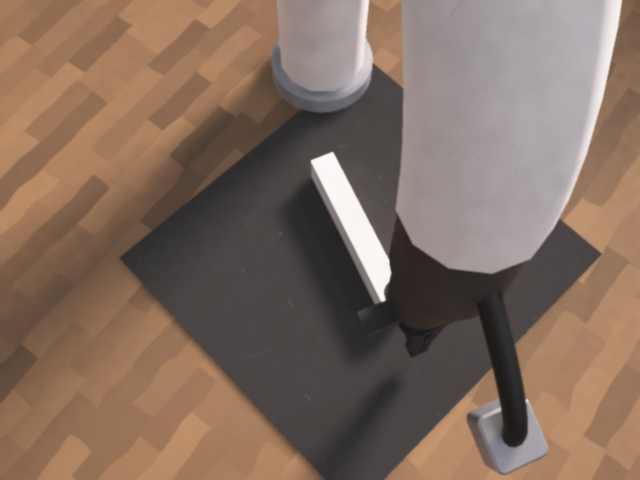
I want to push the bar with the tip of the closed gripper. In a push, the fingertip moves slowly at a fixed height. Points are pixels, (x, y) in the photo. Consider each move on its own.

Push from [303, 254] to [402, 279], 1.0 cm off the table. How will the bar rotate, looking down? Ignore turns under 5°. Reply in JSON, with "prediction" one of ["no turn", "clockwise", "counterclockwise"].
{"prediction": "counterclockwise"}

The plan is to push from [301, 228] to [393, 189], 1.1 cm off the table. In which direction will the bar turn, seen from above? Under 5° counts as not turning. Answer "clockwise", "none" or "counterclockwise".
clockwise

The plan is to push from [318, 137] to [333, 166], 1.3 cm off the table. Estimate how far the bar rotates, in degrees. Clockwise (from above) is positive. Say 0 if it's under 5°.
0

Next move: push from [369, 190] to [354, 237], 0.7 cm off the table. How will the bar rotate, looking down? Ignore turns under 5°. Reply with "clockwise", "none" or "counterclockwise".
counterclockwise

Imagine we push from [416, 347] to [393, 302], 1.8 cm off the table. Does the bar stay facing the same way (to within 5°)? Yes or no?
Yes

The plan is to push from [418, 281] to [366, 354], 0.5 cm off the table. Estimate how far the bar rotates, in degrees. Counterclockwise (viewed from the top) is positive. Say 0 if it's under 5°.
-17

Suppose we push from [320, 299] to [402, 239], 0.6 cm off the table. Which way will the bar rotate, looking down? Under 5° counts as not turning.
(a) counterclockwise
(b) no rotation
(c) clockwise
a

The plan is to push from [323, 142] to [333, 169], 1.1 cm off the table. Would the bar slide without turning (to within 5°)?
Yes.

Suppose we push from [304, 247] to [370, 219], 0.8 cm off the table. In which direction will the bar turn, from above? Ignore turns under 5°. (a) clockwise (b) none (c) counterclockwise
a

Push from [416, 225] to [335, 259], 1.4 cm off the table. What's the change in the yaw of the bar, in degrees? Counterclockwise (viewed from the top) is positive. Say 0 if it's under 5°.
-32

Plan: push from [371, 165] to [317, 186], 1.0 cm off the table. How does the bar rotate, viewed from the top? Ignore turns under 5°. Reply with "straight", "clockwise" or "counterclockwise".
counterclockwise

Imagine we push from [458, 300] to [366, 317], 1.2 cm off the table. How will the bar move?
It slides, and turns clockwise by about 25° (seen from above).

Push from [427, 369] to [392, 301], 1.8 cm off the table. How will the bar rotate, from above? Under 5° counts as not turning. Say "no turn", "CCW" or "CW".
no turn

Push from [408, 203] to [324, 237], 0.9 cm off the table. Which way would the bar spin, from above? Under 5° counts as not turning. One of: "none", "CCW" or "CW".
CCW

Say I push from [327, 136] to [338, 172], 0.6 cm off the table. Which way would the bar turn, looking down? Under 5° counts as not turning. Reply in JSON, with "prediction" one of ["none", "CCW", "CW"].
{"prediction": "none"}
